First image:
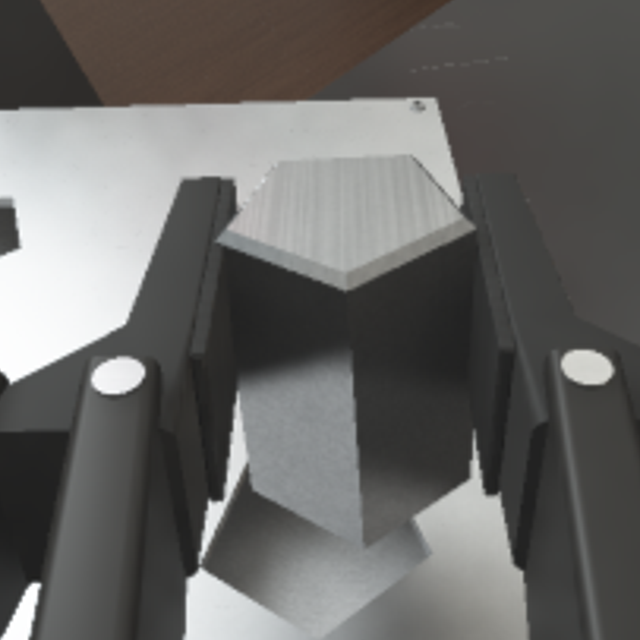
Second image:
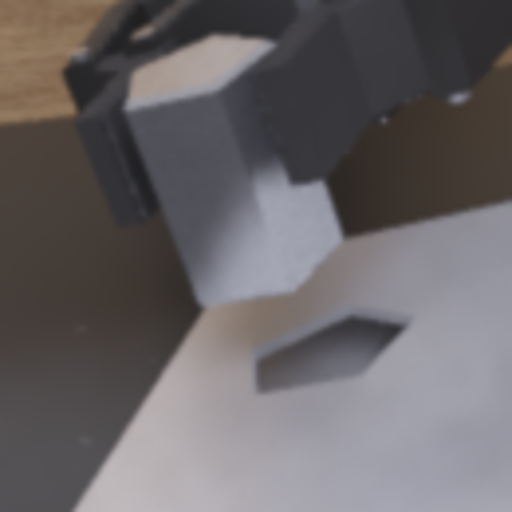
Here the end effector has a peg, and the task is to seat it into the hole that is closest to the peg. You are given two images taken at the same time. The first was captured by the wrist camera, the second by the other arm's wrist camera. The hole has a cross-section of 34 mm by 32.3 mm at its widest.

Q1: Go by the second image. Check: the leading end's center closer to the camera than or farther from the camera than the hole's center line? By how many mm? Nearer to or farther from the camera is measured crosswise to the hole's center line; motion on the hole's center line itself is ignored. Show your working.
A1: The second image: leading end at x=265, y=268, hole at x=325, y=347
The first image: leading end at x=361, y=463, hole at x=315, y=528
Let g be the gap along the axis, d the offset away from the second image's camera, and s the offset to the right in the second image
s ≈ -5.2 mm
In the second image it looks 17.6 mm out along the axis: 0.92 g + 0.39 d = 17.6
In the first image it looks 8.0 mm out along the axis: 0.6 g - 0.74 d - 0.3 s = 8.0
Solving: g = 17.0 mm, d = 5.1 mm
Final answer: farther, 5.1 mm

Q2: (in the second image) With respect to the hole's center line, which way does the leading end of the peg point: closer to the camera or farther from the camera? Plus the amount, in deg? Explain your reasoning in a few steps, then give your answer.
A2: If it were straight, the peg would be seen about 70° from end-on
It's seen about 66° from end-on
Its rear end leans 70 - 66 = 4° closer to the camera, so its leading end points farther from the camera
Final answer: farther, 4°

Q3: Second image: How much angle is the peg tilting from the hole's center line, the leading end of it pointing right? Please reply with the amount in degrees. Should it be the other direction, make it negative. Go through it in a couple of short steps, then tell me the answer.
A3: Leading end at x=265, y=268
30 mm back along its center line: x=212, y=125
If it were straight, that would be at x=209, y=122
The difference has a component of 2.3 px right
At about 5.58 px/mm, that's 2.3 / 5.58 = 0.4 mm
Its rear end leans asin(0.4 / 30) = 1° that way, so its leading end points left
Final answer: -1
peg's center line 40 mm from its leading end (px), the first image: x=346, y=216
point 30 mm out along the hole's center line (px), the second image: x=271, y=204
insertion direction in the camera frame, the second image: [0.36, 0.88, 0.32]
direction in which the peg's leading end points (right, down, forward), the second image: [0.34, 0.86, 0.39]
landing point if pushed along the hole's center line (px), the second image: x=295, y=347
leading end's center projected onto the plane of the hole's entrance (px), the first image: x=361, y=540
